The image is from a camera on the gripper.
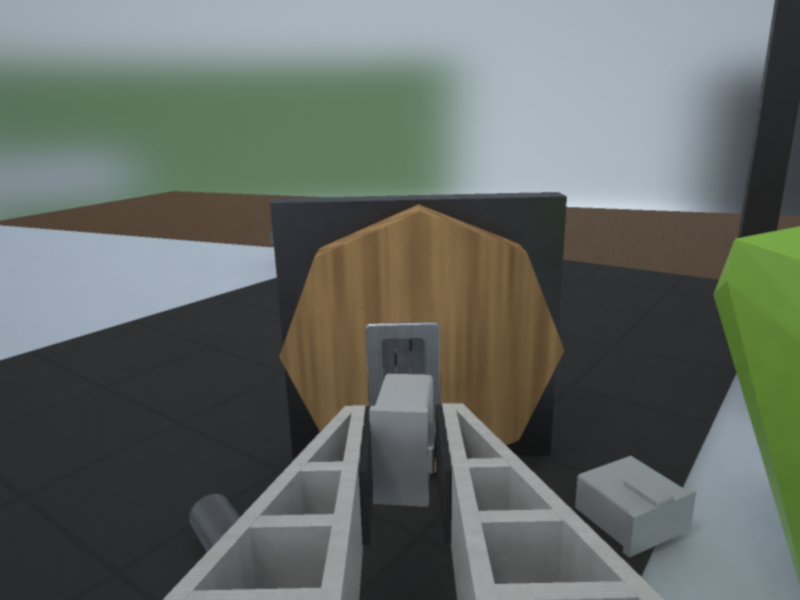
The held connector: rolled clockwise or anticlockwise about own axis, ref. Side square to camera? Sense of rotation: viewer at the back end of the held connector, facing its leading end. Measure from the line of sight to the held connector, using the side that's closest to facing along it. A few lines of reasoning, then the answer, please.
Across its leading end, its midline runs from (386, 412) to (433, 413)
Square to the camera, that would run from (386, 407) to (432, 418)
So it's rolled about 12° anticlockwise
So: anticlockwise

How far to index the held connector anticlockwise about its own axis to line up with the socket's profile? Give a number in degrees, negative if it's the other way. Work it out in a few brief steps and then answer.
Across its leading end, its midline runs from (386, 412) to (433, 413)
Matched to the socket, that would run from (386, 412) to (433, 413)
So it's rolled about 0°
So: 0

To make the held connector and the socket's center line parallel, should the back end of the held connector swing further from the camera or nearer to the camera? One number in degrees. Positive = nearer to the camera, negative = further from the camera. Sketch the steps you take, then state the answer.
If it were straight, the held connector would be seen about 28° from end-on
It's seen about 28° from end-on
Its back end leans 28 - 28 = 0°
So: 0

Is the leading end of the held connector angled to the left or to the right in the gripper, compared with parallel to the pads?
right

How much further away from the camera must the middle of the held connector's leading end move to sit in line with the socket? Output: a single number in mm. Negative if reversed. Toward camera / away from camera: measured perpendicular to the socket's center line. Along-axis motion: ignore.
1.7

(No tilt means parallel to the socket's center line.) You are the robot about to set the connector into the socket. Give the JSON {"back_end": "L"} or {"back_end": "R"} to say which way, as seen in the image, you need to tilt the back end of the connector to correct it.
{"back_end": "R"}

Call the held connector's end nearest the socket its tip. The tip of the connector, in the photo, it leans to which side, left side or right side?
right
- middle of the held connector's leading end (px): (409, 413)
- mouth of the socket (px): (403, 373)
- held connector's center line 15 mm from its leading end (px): (402, 446)
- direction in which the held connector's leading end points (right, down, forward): [0.12, -0.29, 0.95]
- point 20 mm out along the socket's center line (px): (404, 408)
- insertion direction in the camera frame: [-0.01, -0.31, 0.95]
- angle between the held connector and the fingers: 7°
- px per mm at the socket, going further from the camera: 3.3
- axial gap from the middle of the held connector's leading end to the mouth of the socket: 25.7 mm
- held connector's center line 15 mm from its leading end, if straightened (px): (411, 447)
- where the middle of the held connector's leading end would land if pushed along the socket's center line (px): (407, 367)
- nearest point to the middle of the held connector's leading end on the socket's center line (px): (404, 419)
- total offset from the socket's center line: 2.0 mm
